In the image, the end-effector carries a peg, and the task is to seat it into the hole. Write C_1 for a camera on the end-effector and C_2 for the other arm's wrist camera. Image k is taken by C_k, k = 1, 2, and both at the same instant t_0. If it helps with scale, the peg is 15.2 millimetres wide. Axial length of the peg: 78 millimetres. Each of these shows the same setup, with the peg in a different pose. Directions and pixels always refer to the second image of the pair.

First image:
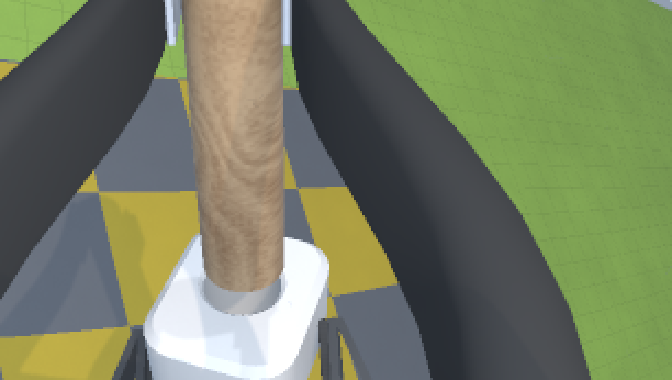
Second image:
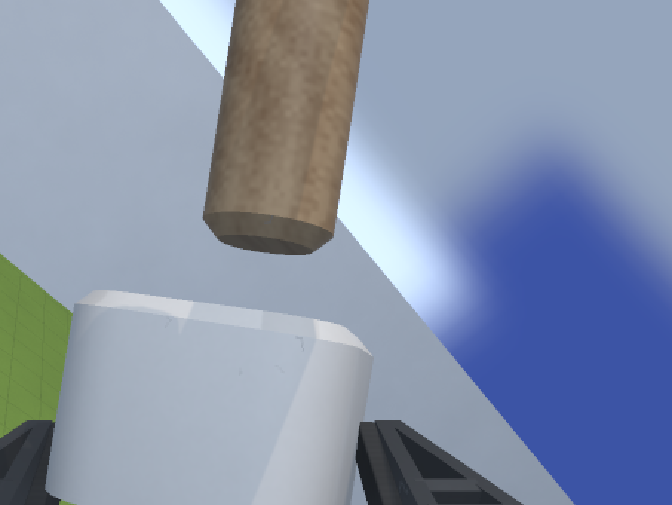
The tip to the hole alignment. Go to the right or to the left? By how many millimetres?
1.1 mm left

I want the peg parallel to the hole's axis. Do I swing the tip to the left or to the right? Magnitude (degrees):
0°

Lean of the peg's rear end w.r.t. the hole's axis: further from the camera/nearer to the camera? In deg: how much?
0°

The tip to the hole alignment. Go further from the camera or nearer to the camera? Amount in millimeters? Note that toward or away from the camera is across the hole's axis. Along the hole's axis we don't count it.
4.2 mm further
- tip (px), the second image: [265, 245]
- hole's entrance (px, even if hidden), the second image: [243, 320]
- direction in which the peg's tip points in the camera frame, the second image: [-0.15, 0.99, 0.00]

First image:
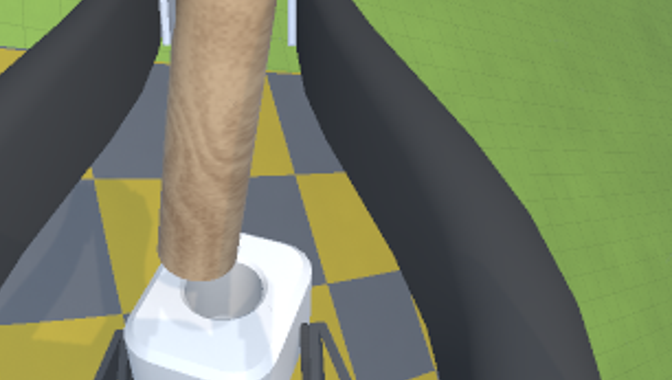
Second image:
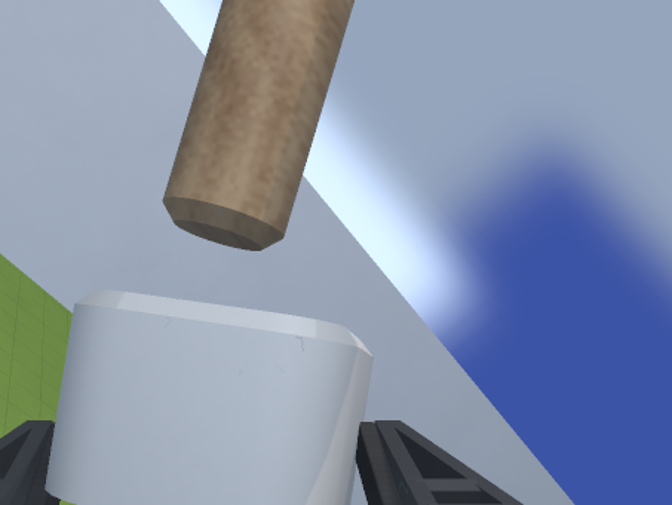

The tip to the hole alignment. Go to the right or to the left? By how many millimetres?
4.6 mm right

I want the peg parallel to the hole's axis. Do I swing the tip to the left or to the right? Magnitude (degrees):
8° right

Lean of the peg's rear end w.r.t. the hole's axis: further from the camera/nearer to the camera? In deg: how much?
0°

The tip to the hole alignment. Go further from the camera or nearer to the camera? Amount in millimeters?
1.0 mm further
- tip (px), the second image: [218, 236]
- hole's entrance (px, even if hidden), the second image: [243, 320]
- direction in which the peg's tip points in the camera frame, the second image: [-0.29, 0.96, -0.01]

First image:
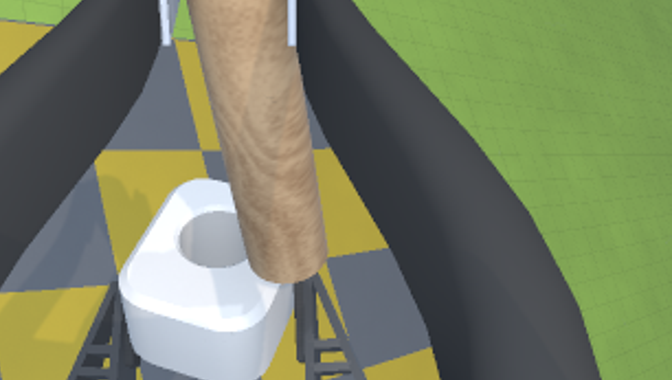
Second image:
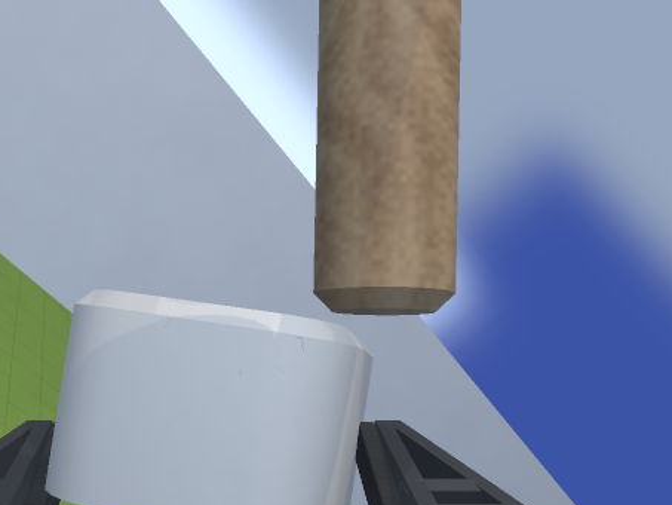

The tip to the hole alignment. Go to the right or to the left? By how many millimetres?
15.5 mm left

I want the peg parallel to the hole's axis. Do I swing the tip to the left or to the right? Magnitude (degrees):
8° left

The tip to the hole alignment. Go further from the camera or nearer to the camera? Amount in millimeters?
6.5 mm further
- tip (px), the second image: [382, 312]
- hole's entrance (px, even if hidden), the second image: [243, 320]
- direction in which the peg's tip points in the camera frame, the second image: [-0.02, 1.00, -0.01]

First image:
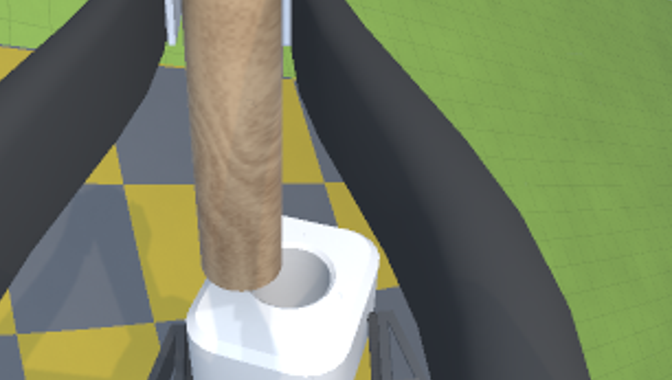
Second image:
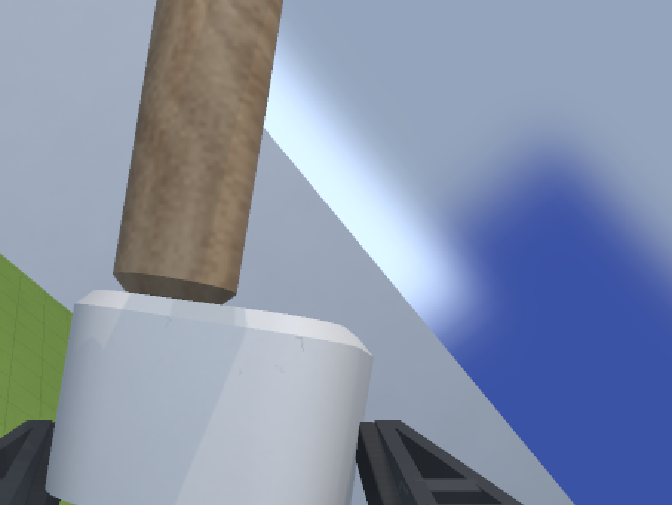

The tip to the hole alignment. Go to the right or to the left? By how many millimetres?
8.9 mm right

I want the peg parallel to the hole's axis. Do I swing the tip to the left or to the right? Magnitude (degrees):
0°

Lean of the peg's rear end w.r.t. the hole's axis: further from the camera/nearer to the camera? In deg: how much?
0°
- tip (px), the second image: [172, 300]
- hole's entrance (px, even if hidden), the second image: [243, 320]
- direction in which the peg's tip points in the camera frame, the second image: [-0.16, 0.99, 0.00]

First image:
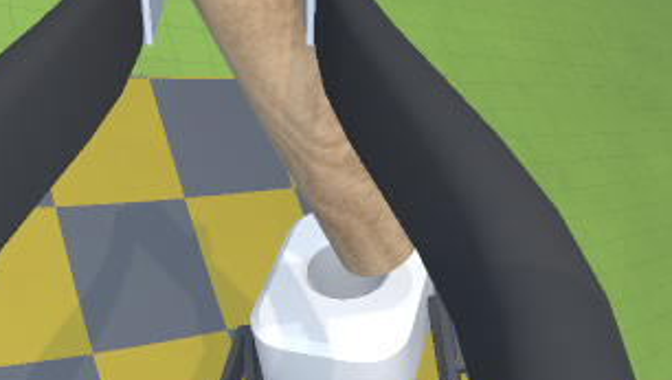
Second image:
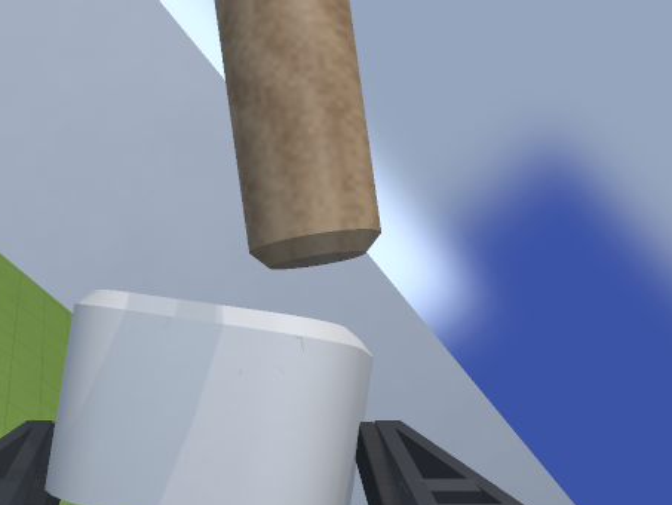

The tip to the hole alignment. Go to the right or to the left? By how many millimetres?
7.4 mm left

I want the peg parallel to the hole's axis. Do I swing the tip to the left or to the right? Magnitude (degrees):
17° left

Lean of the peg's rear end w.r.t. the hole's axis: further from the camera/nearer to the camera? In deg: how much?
1° nearer

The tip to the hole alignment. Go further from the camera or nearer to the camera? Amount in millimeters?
3.8 mm further
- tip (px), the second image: [316, 260]
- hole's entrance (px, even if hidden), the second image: [243, 320]
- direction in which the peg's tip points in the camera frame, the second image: [0.14, 0.99, 0.00]
